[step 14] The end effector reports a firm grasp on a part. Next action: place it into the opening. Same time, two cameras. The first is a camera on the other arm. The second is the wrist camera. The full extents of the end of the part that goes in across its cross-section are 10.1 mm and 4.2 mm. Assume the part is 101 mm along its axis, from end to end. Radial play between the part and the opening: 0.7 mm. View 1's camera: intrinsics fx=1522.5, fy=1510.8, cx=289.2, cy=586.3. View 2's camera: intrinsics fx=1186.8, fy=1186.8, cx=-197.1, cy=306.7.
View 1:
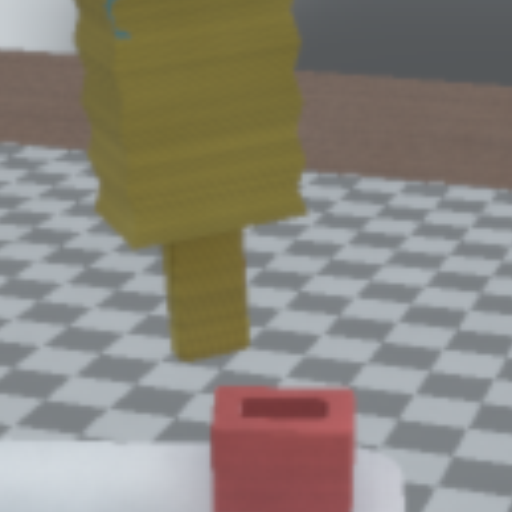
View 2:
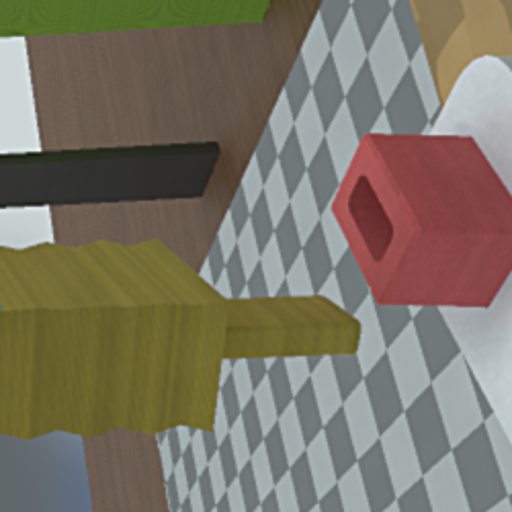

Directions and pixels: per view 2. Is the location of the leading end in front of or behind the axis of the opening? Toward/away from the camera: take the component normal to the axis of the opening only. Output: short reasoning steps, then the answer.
View 2: leading end at (339, 324), opening at (370, 217)
View 1: leading end at (211, 350), opening at (283, 408)
Let g be the gap along the axis, d the offset away from view 2's camera, and s the offset downward in view 2
s ≈ 12.6 mm
In view 2 it looks 2.5 mm out along the axis: 0.89 g + 0.45 d - 0.02 s = 2.5
In view 1 it looks -9.5 mm across the axis (right is positive): 0.75 d - 0.67 s = -9.5
Solving: g = 3.8 mm, d = -1.4 mm
=> In front
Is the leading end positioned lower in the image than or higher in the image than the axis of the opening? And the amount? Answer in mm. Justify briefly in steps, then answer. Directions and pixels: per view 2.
Leading end at (339, 324), opening at (370, 217)
Gap along the axis ≈ 3.8 mm
Pushed straight in, it lands at (371, 324)
Its miss has a component of 107.0 px toward the bottom of the picture
Scale that way ≈ 8.5 px/mm
Offset = 107.0 / 8.5 = 12.6 mm
=> 12.6 mm lower
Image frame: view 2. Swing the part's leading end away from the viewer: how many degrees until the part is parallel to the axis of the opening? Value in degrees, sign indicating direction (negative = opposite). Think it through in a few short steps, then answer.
If it were straight, the part would be seen about 64° from end-on
It's seen about 63° from end-on
Its tail end leans 64 - 63 = 1° toward the viewer, so its leading end points away from the viewer
=> -1
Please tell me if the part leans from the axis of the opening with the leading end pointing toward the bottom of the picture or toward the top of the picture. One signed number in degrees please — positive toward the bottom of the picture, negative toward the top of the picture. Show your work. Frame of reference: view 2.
Leading end at (339, 324)
30 mm back along its center line: (87, 333)
If it were straight, that would be at (85, 318)
The difference has a component of 14.6 px toward the bottom of the picture
At about 8.59 px/mm, that's 14.6 / 8.59 = 1.7 mm
Its tail end leans asin(1.7 / 30) = 3° that way, so its leading end points toward the top of the picture
=> -3
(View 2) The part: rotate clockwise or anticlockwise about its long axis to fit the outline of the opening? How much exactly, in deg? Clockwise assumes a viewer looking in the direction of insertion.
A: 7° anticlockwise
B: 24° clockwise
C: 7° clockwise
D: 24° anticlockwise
B
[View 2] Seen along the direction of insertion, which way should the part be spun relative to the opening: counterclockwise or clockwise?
It should be spun clockwise.
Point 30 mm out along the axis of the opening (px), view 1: (286, 180)
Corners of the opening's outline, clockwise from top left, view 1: (239, 396), (328, 398), (329, 419), (237, 417)
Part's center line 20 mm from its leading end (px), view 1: (199, 202)
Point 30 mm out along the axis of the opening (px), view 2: (118, 211)
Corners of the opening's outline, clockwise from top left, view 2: (362, 168), (396, 232), (377, 268), (345, 204)
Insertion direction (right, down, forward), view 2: [1.00, 0.02, 0.03]
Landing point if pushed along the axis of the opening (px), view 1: (212, 376)
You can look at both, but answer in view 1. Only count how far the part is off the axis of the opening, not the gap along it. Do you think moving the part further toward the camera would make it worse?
No
